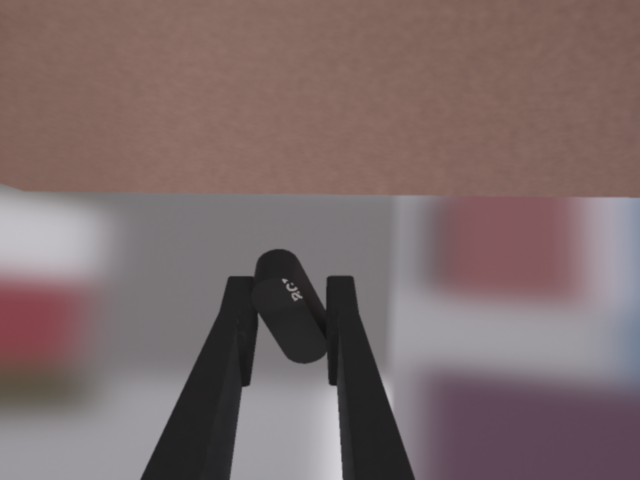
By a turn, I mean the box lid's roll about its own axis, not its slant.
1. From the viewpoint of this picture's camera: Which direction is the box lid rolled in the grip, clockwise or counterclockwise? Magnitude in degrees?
counterclockwise, 24°
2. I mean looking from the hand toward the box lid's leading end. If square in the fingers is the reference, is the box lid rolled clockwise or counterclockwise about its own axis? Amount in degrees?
counterclockwise, 24°
